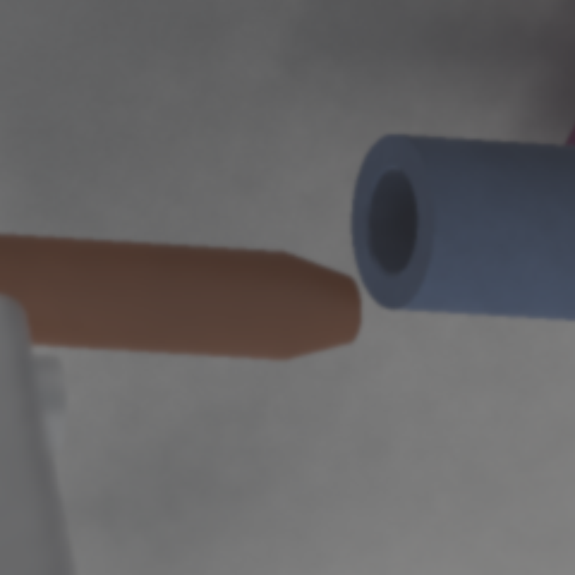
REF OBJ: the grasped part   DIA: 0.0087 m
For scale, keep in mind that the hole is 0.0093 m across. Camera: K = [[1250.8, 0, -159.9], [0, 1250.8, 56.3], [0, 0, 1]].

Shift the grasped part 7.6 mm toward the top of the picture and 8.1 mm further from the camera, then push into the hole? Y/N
Yes. It's already straight, so go ahead.
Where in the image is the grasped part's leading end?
(346, 309)
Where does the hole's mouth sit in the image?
(390, 221)
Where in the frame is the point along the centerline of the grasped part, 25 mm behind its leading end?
(40, 290)
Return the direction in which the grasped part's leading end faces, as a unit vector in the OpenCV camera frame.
[1.00, 0.07, 0.03]
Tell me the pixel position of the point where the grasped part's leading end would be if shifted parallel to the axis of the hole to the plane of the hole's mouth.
(437, 314)
